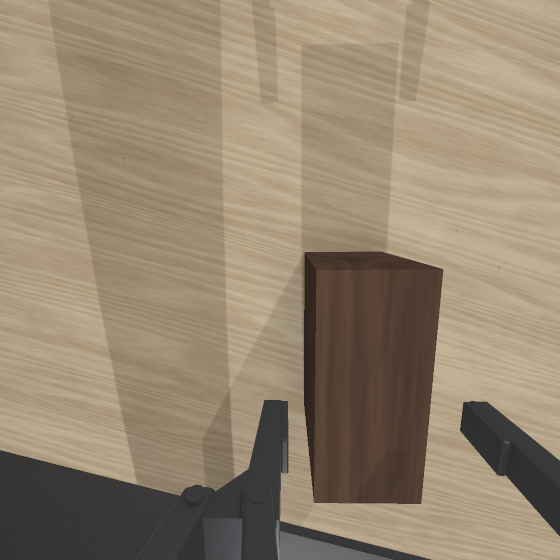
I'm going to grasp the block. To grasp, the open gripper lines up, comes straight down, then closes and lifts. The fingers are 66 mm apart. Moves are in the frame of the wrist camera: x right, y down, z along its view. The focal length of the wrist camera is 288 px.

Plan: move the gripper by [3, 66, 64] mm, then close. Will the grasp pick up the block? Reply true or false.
false
